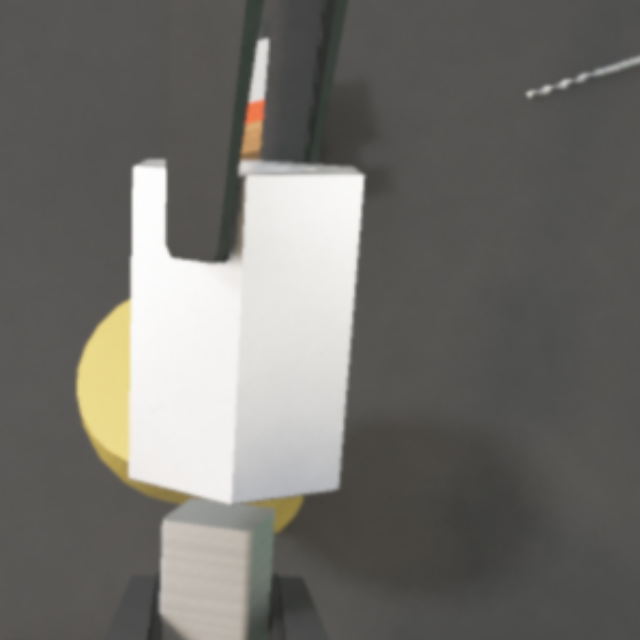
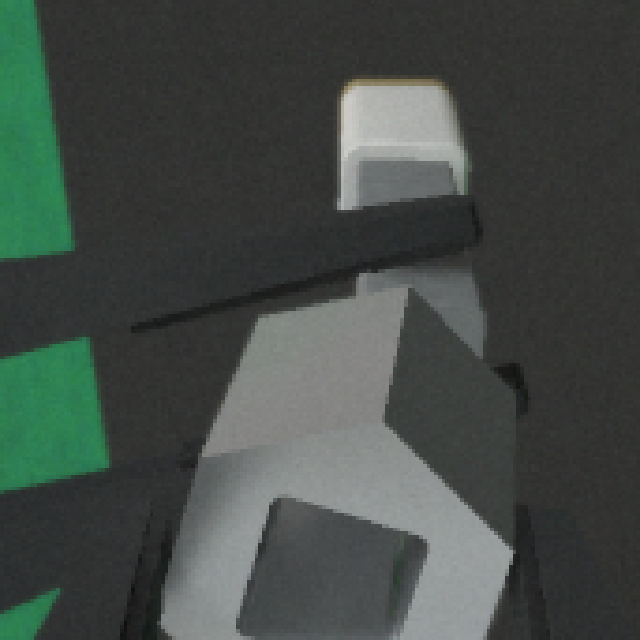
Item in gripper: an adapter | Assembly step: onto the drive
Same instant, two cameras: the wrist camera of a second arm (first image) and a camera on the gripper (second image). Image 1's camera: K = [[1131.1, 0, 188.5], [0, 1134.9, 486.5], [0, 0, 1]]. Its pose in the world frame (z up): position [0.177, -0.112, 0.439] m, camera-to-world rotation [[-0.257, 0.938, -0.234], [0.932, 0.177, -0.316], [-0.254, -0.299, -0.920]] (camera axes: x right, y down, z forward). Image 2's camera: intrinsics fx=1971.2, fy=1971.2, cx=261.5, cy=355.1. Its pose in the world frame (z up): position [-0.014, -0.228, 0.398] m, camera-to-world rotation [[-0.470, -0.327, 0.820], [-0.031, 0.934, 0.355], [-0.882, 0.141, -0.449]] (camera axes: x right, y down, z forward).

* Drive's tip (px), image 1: (220, 514)
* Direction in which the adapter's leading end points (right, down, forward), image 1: [-0.03, 0.94, 0.33]
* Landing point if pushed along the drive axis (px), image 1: (232, 527)
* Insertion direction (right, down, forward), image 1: [-0.04, 0.97, 0.25]
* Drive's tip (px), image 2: (419, 366)
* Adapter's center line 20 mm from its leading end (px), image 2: (349, 502)
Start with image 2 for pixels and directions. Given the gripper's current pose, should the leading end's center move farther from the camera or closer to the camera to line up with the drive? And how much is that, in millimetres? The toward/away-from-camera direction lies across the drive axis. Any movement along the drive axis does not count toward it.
3 mm closer
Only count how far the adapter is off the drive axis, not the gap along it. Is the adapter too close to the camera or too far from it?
Too far
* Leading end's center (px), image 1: (235, 466)
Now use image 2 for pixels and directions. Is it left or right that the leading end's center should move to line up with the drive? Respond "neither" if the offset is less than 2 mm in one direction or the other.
Right
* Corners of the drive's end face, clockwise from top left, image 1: (160, 520), (191, 497), (276, 508), (251, 532)
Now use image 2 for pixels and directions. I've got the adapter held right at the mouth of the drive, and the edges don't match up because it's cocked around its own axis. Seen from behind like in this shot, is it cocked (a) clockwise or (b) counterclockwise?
a
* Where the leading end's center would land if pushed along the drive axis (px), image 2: (365, 397)
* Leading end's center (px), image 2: (366, 423)
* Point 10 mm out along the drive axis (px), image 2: (423, 398)
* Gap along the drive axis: 8 mm
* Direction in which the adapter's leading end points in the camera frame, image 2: [0.13, -0.32, 0.94]
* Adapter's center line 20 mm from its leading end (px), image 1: (242, 313)
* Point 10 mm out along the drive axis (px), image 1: (223, 442)
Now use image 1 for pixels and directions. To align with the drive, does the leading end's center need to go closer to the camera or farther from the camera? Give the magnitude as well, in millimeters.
6 mm farther
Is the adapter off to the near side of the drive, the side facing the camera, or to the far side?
near
